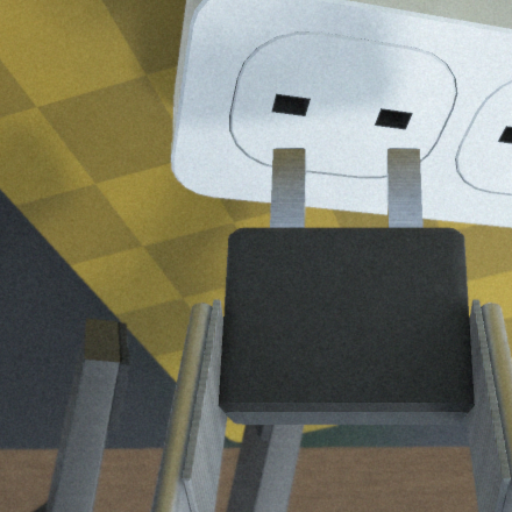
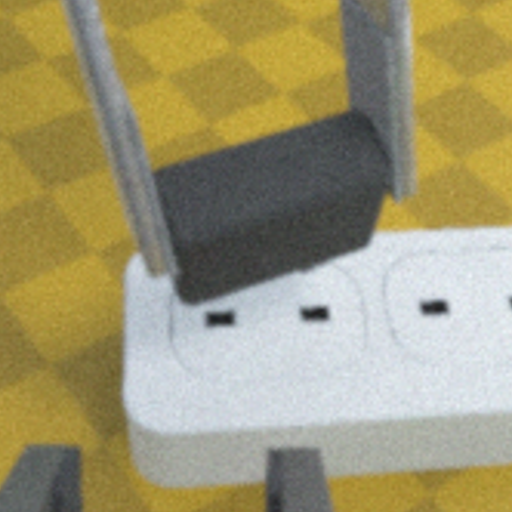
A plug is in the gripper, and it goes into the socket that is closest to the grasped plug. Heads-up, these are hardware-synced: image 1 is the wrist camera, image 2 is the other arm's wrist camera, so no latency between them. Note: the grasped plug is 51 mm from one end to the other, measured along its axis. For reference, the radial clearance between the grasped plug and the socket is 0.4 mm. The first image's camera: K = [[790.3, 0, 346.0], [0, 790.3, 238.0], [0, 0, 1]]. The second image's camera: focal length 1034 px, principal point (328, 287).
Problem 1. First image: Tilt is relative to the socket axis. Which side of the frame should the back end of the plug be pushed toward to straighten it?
Right
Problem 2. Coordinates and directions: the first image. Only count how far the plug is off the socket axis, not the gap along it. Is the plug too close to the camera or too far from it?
Too close
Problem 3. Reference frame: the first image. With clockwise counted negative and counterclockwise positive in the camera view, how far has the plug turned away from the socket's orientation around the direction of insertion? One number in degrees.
+16°
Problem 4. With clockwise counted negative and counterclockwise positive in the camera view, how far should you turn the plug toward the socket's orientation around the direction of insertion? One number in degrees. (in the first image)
-16°
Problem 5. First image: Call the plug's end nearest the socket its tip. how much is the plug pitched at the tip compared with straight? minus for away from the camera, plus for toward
+17°
